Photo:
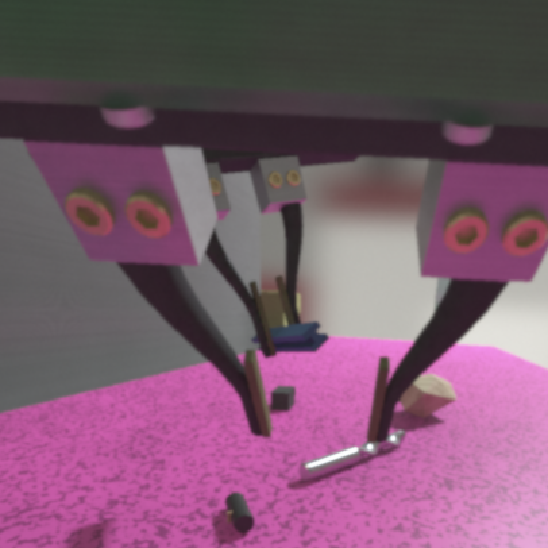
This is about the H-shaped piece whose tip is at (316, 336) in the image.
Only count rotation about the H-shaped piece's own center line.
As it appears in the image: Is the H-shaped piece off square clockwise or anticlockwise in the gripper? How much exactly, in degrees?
anticlockwise, 25°
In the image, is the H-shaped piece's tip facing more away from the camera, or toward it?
toward
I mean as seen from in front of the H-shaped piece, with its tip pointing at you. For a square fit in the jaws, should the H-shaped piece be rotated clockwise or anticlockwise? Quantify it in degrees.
clockwise, 25°
